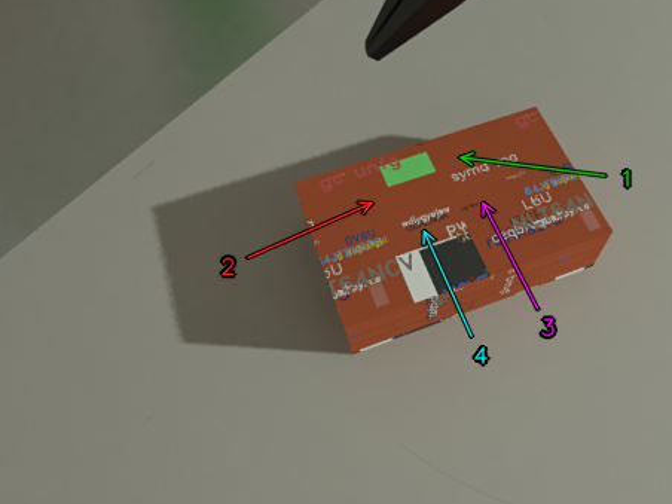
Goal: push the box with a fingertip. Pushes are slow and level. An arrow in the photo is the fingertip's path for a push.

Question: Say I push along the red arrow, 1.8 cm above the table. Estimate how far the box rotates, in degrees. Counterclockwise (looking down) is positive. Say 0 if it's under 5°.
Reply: -18

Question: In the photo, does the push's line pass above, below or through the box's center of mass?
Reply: Above it

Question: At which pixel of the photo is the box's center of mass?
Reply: (447, 225)

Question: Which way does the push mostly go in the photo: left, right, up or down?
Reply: right
